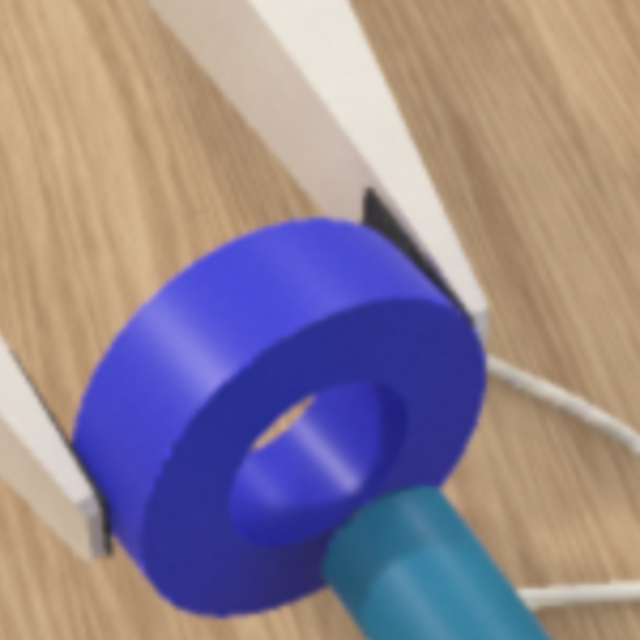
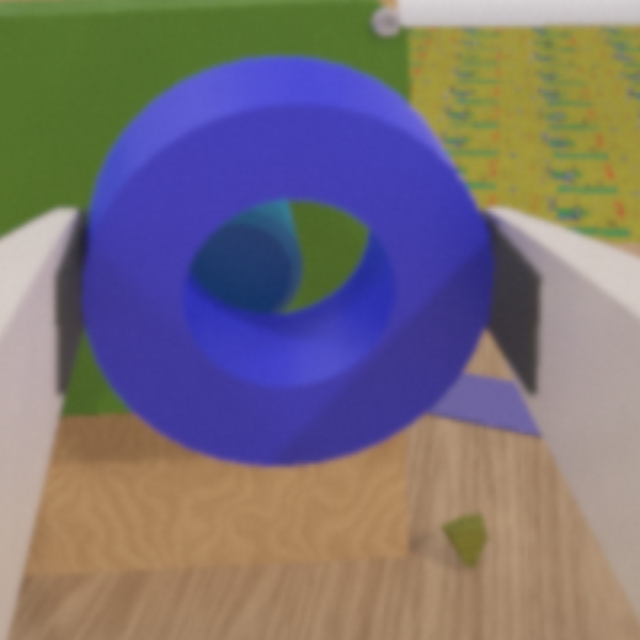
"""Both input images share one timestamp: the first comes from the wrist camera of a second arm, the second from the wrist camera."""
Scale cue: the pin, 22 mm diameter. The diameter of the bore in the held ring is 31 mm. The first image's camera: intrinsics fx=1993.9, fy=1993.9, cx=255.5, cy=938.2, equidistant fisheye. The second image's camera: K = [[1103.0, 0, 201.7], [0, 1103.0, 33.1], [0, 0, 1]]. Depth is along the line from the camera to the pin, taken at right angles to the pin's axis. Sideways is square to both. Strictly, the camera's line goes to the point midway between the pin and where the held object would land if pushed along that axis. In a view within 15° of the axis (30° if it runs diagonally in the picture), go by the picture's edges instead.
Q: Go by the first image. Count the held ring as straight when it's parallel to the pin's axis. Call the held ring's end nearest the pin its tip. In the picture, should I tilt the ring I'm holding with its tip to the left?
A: Yes

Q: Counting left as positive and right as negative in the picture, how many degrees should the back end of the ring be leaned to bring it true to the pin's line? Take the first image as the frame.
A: -5°

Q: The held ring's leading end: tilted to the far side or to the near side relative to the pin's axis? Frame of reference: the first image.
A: near side

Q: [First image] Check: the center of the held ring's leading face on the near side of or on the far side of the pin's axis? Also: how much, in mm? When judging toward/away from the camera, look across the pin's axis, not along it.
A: 11.8 mm to the near side
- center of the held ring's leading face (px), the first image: (320, 465)
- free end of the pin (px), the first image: (377, 527)
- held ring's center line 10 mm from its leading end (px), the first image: (282, 423)
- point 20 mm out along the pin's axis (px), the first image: (308, 431)
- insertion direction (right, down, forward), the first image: [0.51, 0.81, -0.29]
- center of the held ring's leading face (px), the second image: (274, 230)
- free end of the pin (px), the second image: (239, 273)
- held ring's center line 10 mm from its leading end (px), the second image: (281, 262)
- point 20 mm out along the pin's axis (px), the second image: (245, 325)
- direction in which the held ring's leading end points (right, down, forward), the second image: [-0.05, -0.31, 0.95]
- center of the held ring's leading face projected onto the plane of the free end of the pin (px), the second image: (271, 214)
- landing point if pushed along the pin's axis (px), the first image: (349, 504)

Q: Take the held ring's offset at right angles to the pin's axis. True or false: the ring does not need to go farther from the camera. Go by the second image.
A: False

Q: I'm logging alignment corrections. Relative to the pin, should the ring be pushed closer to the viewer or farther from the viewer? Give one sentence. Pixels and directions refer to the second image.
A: It should be pushed farther from the viewer.
